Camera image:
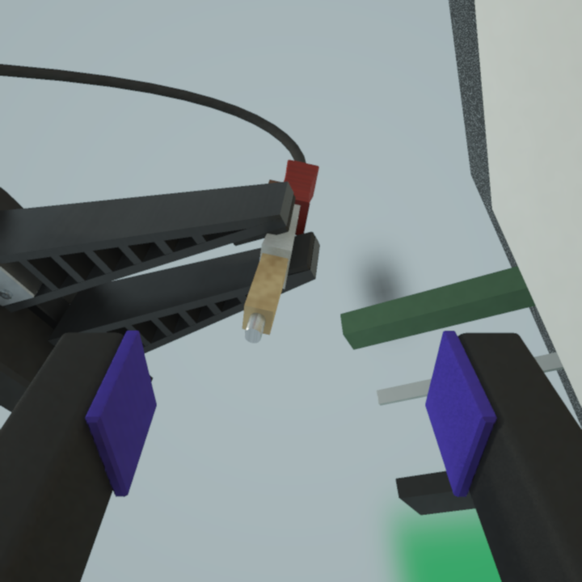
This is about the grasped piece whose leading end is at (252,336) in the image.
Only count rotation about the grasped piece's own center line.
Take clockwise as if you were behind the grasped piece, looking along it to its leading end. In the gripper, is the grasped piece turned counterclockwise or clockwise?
counterclockwise
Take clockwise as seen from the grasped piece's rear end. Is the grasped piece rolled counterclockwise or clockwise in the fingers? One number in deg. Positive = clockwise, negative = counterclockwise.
-32.0
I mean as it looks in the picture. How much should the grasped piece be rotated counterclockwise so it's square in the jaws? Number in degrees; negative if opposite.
32.0
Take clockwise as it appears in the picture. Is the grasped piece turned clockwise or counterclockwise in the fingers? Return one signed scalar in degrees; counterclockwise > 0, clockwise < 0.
-32.0
